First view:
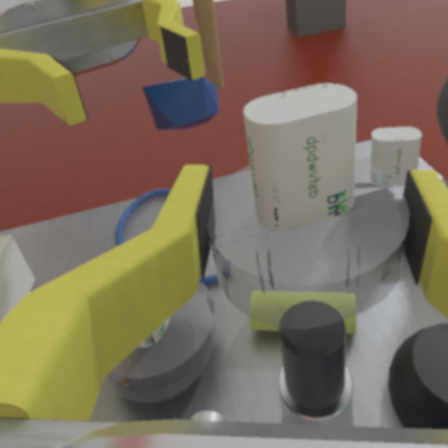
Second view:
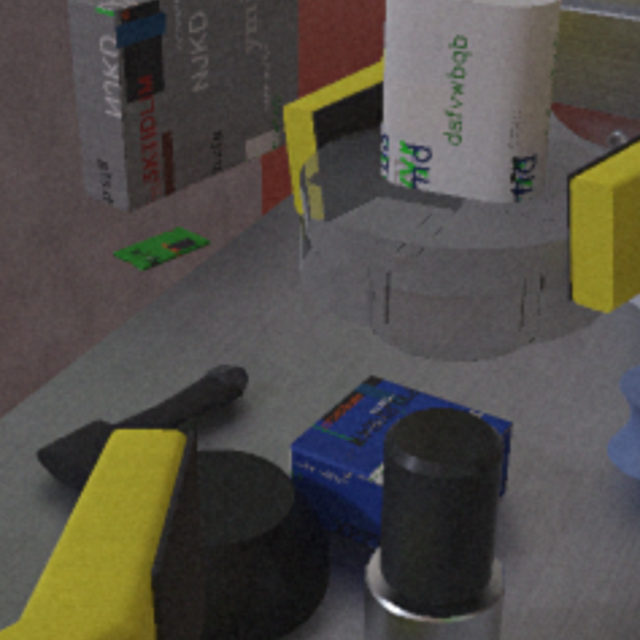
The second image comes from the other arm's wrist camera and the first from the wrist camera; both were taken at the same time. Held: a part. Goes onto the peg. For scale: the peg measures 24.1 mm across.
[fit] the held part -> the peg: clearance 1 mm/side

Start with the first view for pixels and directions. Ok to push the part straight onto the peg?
Yes. It's lined up and straight, so guide it straight on.
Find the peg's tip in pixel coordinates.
(311, 324)
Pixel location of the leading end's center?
(308, 273)
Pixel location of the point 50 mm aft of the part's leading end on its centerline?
(302, 143)
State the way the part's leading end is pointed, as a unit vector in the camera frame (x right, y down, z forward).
[0.08, 0.85, 0.53]
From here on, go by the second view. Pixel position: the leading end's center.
(453, 319)
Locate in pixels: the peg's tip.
(444, 435)
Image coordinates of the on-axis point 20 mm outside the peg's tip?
(450, 348)
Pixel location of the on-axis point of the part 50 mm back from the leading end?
(468, 61)
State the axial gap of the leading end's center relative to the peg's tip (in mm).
26.3 mm
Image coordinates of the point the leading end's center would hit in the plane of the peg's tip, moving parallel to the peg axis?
(445, 434)
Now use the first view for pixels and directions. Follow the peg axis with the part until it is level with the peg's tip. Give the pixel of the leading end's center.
(311, 325)
